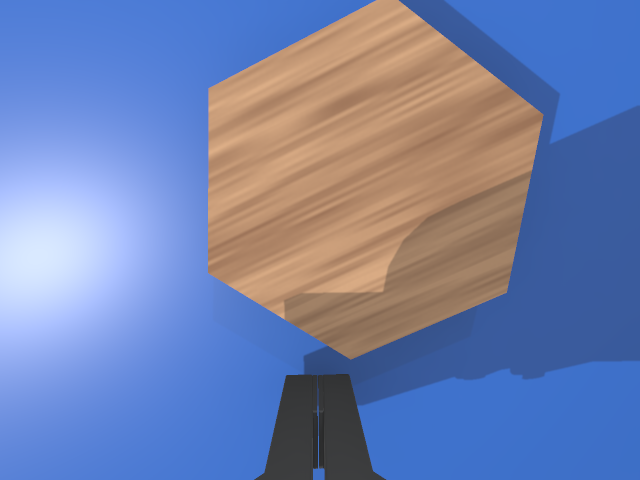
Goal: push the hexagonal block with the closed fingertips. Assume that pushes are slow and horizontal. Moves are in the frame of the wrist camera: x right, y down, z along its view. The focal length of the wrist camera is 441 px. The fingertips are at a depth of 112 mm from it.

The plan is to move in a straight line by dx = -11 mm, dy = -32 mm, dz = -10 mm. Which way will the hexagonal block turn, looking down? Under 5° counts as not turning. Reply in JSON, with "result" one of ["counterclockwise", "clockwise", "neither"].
{"result": "clockwise"}
